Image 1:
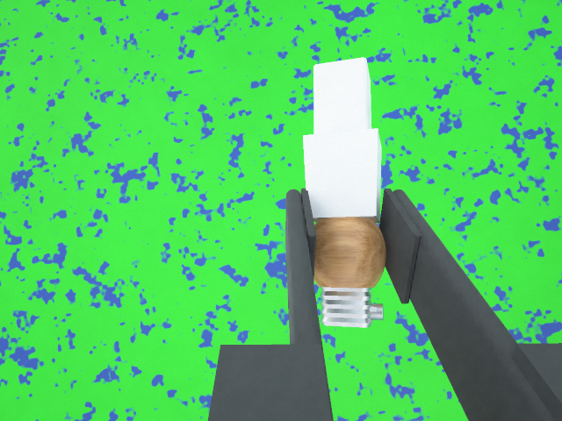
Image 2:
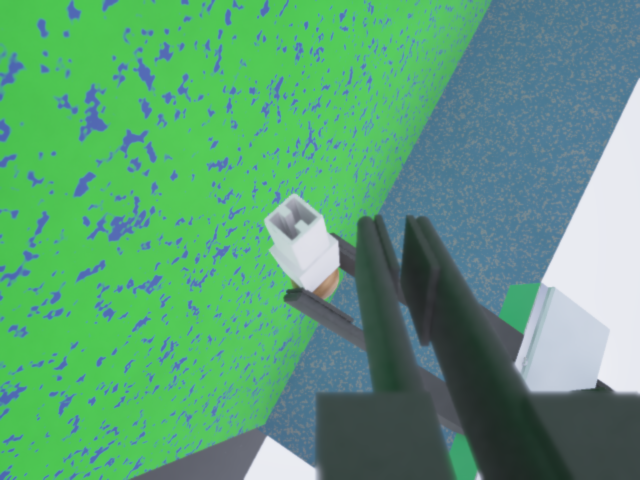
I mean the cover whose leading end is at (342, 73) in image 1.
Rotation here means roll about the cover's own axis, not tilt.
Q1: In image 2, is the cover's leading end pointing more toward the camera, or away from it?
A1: toward

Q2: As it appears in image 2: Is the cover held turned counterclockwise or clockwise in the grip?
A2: clockwise
